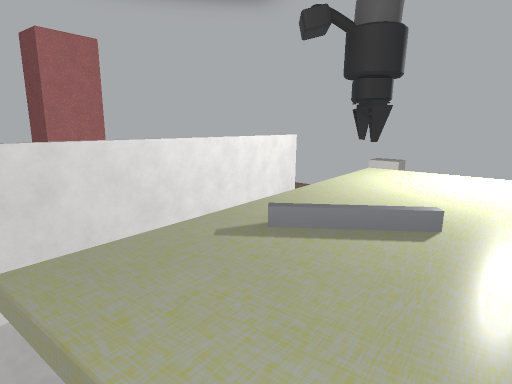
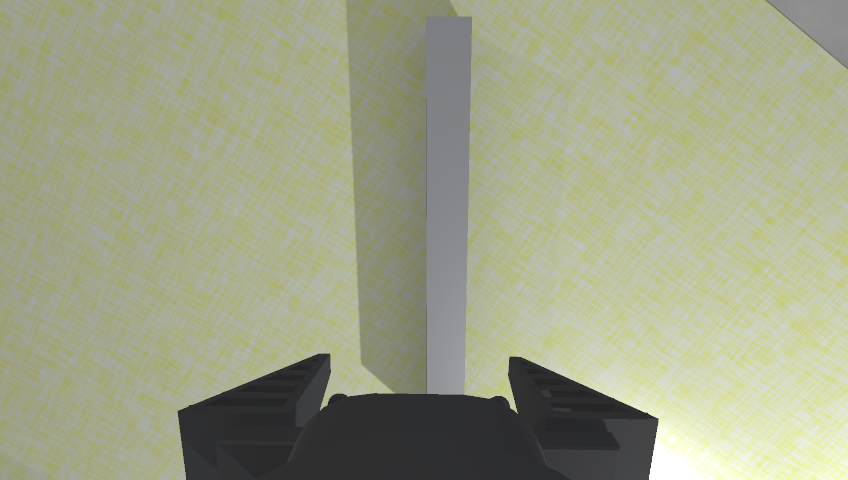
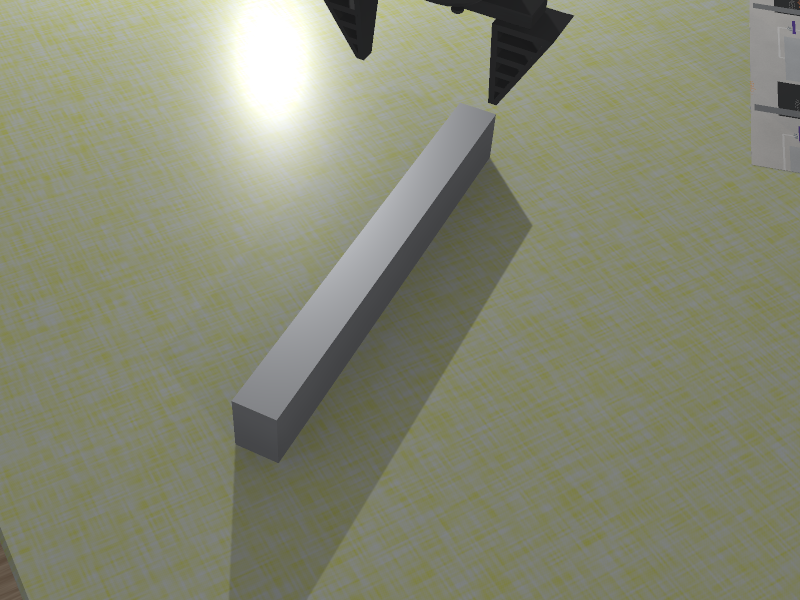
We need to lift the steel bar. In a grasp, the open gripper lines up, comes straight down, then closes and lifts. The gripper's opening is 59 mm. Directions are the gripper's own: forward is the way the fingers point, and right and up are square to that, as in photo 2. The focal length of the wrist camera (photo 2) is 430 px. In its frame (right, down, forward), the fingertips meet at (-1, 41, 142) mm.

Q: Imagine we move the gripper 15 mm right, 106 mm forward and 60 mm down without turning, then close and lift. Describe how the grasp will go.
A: It swings in the fingers, since they grip too far from its center of mass.
